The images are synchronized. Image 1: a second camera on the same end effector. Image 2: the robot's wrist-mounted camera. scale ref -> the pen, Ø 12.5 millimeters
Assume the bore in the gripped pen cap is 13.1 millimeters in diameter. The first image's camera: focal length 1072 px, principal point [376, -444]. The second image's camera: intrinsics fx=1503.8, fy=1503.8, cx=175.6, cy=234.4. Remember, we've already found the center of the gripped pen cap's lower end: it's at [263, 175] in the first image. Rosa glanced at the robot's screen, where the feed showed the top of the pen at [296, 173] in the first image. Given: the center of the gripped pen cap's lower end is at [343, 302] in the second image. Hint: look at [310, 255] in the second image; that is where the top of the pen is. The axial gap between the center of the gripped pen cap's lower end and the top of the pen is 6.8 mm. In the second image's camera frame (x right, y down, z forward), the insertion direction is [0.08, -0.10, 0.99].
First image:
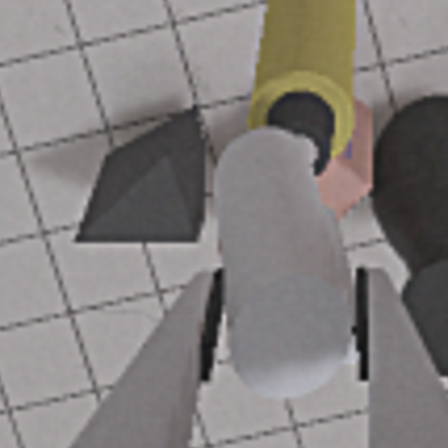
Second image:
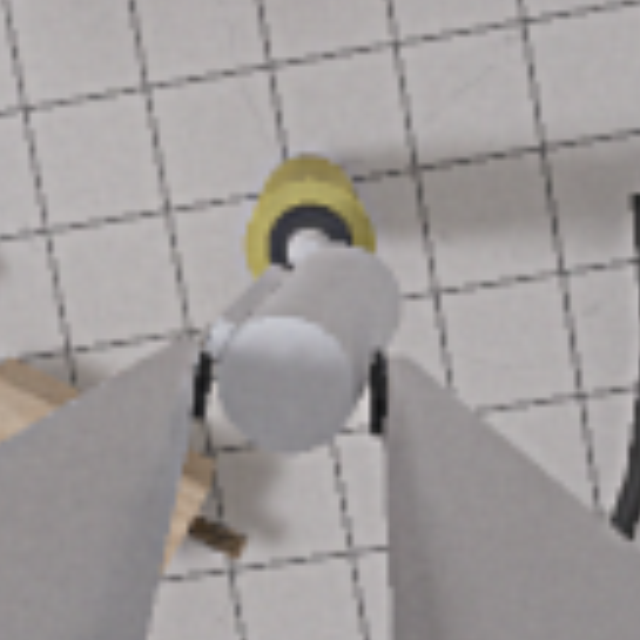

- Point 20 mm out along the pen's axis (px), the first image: [287, 270]
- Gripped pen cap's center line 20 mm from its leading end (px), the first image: [277, 257]
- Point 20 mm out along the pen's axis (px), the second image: [311, 273]
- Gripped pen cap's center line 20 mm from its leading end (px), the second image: [313, 345]
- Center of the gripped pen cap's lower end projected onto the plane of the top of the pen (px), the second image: [342, 295]
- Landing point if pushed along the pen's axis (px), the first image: [266, 146]

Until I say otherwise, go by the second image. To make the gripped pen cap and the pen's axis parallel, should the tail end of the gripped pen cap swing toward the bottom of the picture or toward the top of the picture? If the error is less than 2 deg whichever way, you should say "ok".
Up

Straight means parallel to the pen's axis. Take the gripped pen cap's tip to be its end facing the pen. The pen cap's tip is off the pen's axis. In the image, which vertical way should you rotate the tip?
Down

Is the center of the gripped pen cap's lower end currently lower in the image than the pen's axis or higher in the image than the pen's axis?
Lower

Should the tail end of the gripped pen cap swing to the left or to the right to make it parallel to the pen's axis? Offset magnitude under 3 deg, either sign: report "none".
Right

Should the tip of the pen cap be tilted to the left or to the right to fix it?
The tip should be tilted to the left.
